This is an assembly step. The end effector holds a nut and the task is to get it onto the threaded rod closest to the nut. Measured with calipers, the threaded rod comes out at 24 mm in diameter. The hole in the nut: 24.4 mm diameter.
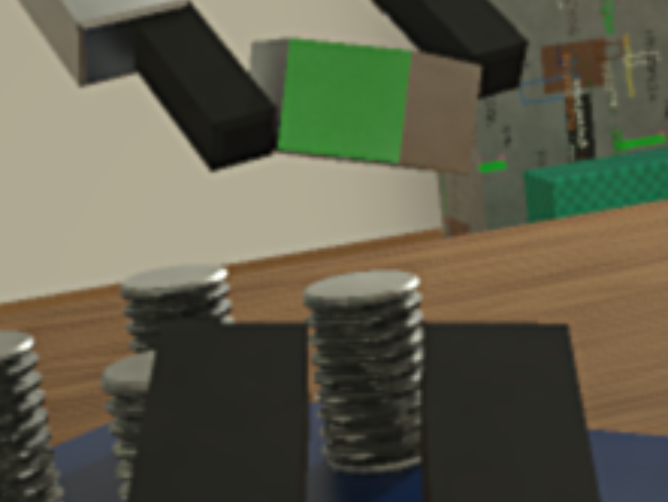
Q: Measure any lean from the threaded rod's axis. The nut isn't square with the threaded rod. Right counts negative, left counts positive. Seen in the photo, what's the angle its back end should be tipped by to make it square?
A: 13.4°
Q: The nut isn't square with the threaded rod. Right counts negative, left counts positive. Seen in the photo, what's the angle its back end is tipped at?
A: -13.4°
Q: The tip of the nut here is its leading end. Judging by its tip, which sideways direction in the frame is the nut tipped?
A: Left
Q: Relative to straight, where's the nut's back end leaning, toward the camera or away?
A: It's leaning away from the camera.
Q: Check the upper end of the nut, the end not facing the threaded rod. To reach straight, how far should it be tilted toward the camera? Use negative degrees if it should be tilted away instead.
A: 9.1°
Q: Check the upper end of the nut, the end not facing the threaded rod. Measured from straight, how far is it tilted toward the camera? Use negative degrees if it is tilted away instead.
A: -9.1°
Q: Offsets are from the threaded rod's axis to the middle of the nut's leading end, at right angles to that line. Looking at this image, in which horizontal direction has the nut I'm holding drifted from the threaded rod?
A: To the right.
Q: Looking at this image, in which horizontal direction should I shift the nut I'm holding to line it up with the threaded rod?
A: To the left.
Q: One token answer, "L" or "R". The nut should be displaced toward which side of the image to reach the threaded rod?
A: L
